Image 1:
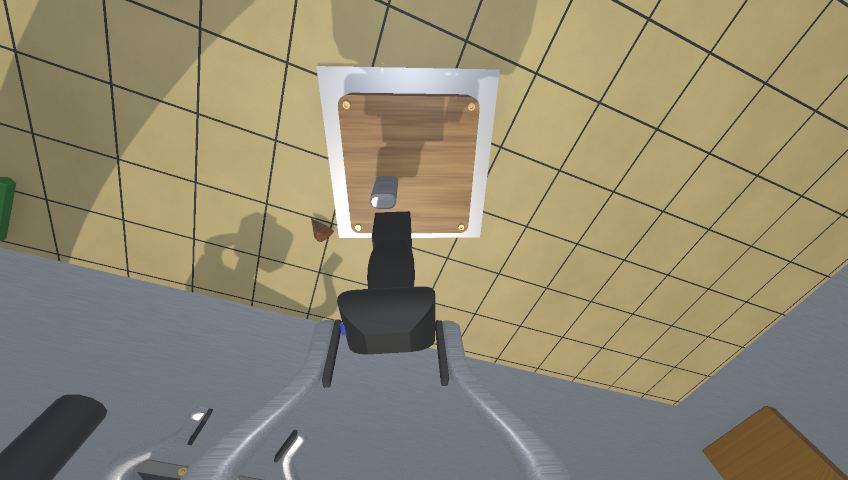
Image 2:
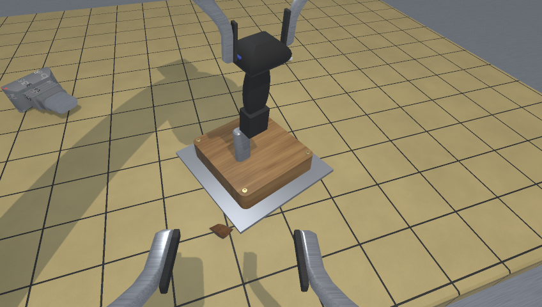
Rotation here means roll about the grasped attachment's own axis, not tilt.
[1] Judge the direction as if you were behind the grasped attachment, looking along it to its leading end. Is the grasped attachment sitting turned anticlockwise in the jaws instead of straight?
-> yes
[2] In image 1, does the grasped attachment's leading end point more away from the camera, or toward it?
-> away
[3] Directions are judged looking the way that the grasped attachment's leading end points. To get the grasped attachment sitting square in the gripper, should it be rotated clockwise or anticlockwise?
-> clockwise
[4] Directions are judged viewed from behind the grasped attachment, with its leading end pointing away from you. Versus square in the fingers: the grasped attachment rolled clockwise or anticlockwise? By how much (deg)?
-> anticlockwise, 5°
